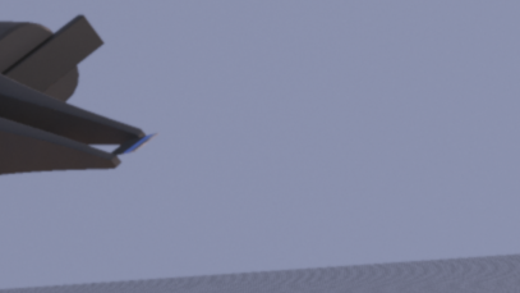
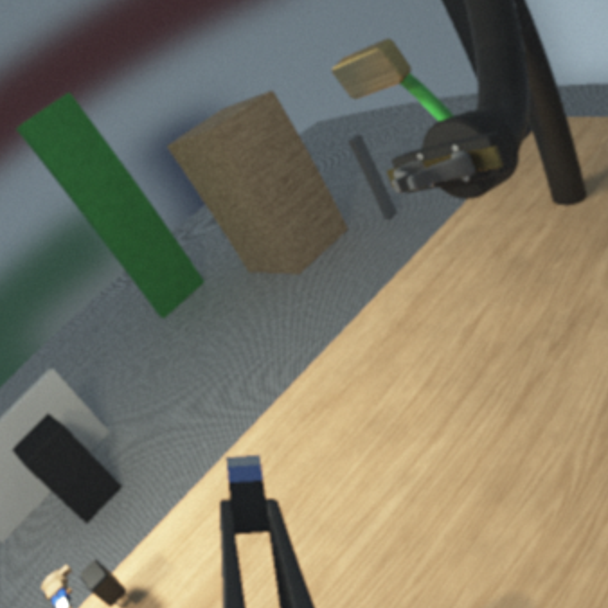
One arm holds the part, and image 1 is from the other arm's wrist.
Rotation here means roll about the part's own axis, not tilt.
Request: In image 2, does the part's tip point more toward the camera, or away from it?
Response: Away
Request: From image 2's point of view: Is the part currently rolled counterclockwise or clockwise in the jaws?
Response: Counterclockwise
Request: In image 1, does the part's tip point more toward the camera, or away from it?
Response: Toward
